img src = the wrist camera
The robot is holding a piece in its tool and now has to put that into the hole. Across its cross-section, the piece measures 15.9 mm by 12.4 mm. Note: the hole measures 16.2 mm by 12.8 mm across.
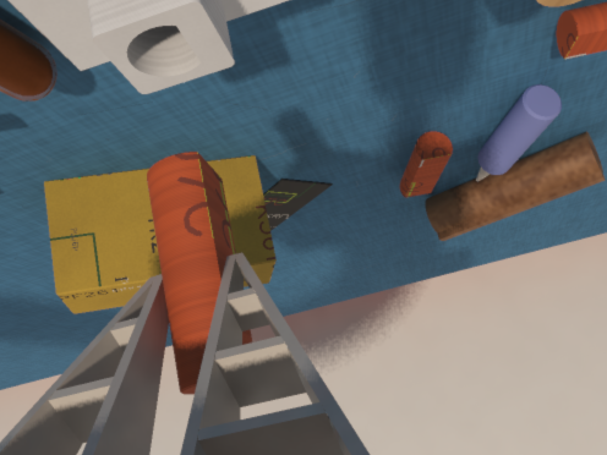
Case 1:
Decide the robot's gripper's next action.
It's lined up and straight, so guide it straight in.
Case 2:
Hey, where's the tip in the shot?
x=188, y=171
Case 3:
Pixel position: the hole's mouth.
x=167, y=52
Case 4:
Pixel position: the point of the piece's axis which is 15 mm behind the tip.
x=201, y=244
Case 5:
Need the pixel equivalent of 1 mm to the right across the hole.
5.0
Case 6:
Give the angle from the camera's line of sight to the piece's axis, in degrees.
64 deg
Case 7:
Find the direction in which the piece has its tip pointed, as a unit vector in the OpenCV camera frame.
[-0.20, -0.95, 0.25]
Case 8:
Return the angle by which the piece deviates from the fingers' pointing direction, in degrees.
40 deg
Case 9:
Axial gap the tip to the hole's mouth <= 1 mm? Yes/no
No
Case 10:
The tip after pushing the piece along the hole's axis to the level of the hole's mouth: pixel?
x=167, y=52
